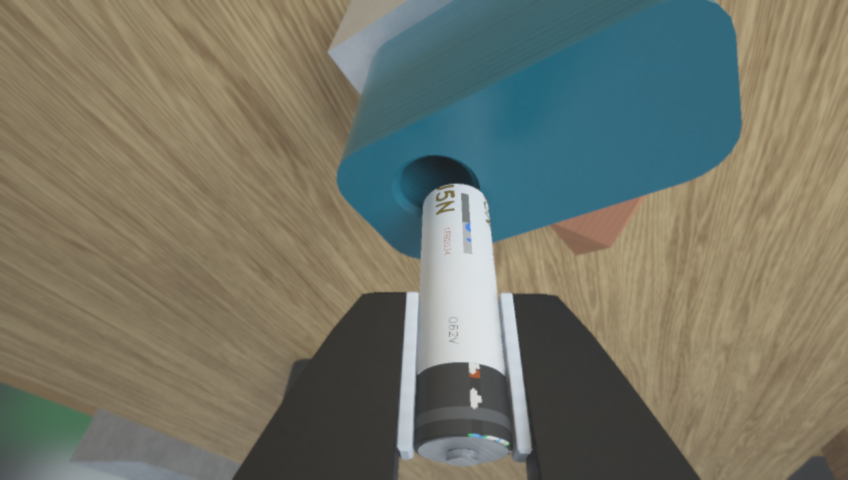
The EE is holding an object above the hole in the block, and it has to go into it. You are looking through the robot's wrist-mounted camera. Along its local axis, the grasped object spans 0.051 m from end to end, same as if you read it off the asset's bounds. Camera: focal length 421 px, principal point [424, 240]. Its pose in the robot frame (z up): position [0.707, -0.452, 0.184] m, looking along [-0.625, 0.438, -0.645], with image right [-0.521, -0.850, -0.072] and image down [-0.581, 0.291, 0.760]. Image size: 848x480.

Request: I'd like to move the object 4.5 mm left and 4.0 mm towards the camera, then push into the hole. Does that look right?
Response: No. Swing the object's tail end 3 degrees left, pivoting on its leading end. Then make that move, and guide it straight in.
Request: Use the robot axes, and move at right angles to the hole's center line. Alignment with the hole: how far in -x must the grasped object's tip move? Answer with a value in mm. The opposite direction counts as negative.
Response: -5.8
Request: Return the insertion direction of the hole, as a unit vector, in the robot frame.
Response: [0.00, 0.00, -1.00]
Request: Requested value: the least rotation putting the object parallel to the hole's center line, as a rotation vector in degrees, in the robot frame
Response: [-3, 1, 0]
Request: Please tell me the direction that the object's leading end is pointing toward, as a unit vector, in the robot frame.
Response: [0.01, 0.05, -1.00]
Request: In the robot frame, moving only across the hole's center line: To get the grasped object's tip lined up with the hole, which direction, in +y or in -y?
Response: +y
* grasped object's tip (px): [455, 207]
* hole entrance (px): [435, 190]
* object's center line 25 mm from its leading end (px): [458, 303]
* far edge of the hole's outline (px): [434, 215]
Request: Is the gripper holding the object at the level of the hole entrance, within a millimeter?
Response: yes
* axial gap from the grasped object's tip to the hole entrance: 0.9 mm
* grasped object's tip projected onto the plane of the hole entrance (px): [455, 204]
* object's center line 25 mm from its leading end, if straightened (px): [452, 304]
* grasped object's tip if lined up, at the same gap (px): [435, 192]
